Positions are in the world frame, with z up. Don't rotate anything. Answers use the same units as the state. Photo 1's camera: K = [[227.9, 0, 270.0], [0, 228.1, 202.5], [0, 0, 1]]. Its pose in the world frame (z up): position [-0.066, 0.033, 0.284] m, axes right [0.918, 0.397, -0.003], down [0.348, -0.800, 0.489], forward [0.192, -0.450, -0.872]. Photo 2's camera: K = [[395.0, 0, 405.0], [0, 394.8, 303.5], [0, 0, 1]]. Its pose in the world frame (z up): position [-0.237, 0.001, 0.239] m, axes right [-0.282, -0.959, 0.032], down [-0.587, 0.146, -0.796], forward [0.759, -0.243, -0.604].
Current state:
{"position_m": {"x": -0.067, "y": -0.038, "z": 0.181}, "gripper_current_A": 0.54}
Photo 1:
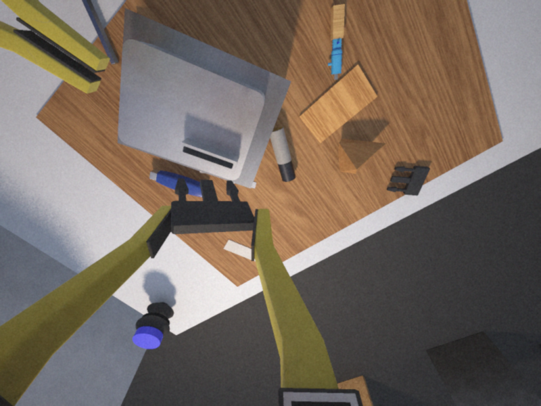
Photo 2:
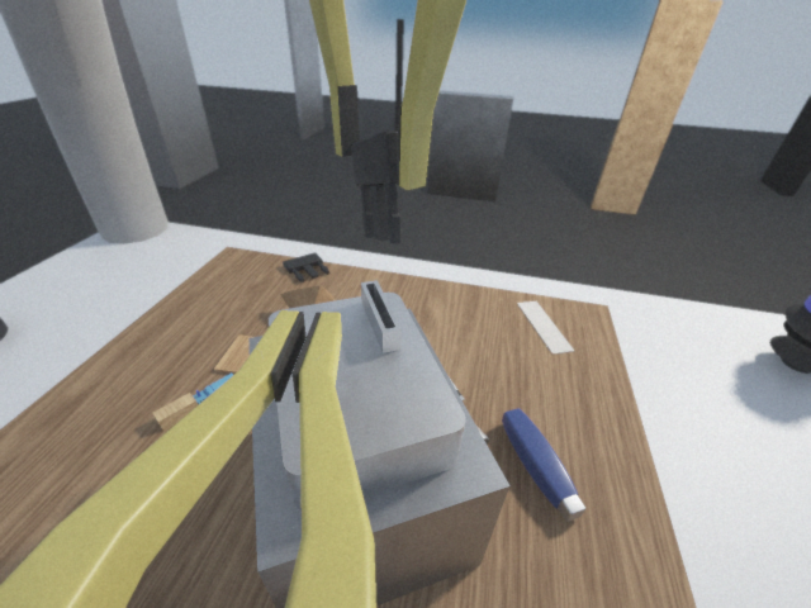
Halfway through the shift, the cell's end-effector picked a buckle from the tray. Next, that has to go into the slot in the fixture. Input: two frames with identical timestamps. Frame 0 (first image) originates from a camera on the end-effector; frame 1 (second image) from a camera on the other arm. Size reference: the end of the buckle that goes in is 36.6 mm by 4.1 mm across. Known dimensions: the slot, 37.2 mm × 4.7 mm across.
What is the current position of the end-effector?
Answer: {"x": -0.067, "y": -0.038, "z": 0.181}

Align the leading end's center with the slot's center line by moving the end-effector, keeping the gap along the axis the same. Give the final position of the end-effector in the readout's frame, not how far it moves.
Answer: {"x": -0.074, "y": -0.035, "z": 0.181}

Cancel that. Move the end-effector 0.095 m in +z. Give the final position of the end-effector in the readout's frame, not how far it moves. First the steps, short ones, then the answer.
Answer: Now at {"x": -0.067, "y": -0.038, "z": 0.181}
Move by {"x": 0.000, "y": 0.000, "z": 0.095}
x: -0.067 + 0.000 = -0.067
y: -0.038 + 0.000 = -0.038
z: 0.181 + 0.095 = 0.276
Final answer: {"x": -0.067, "y": -0.038, "z": 0.276}
